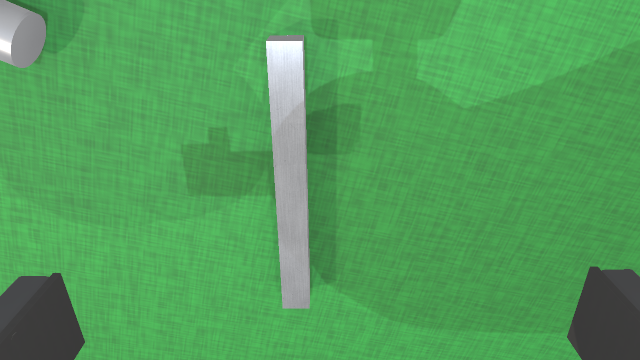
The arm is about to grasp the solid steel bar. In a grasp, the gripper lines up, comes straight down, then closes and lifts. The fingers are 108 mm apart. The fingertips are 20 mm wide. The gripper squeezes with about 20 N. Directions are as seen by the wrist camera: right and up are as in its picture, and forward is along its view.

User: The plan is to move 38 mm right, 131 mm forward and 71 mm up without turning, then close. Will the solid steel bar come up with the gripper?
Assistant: No.

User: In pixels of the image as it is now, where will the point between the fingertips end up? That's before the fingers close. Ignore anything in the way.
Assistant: [395, 95]

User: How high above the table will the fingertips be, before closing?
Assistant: 6 mm
